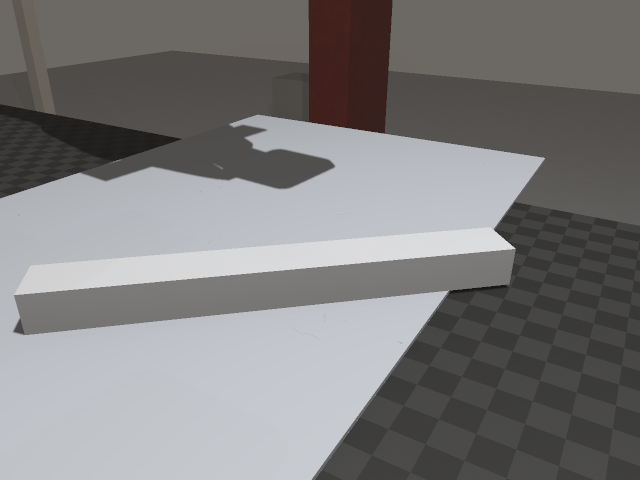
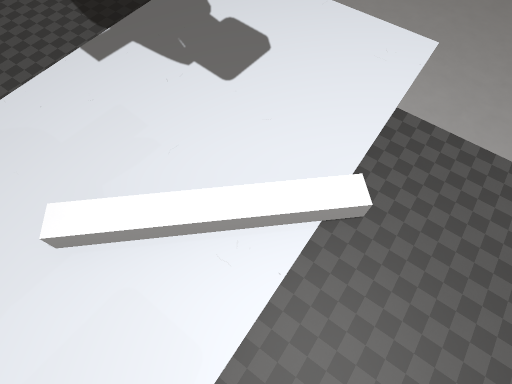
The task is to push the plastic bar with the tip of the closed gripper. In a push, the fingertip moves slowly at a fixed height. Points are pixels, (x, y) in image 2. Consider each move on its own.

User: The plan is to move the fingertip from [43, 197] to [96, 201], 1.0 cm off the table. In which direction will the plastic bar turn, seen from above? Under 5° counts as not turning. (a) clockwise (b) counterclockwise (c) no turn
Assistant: c

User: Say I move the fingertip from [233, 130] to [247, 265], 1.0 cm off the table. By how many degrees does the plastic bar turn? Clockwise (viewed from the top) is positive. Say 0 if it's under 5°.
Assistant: 32

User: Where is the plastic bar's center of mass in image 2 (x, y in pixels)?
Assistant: [212, 210]

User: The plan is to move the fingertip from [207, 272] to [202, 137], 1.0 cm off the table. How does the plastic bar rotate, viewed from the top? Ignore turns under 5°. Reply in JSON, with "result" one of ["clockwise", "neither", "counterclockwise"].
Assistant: {"result": "clockwise"}

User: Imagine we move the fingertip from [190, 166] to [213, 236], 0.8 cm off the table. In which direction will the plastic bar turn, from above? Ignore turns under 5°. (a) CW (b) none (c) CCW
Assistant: c

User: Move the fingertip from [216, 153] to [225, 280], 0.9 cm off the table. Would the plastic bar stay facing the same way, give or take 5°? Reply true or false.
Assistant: false

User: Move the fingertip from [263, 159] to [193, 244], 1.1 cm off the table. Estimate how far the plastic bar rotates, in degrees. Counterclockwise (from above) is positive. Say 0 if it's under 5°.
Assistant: -15

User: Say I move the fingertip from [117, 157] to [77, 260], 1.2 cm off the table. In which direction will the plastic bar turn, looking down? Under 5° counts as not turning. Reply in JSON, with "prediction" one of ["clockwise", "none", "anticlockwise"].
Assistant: {"prediction": "anticlockwise"}

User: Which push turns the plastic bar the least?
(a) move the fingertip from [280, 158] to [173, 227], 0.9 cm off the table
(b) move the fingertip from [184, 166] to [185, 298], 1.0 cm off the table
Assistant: (a)

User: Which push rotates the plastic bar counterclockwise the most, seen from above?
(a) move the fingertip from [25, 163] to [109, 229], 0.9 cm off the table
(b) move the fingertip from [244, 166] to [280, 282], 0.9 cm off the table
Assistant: (a)
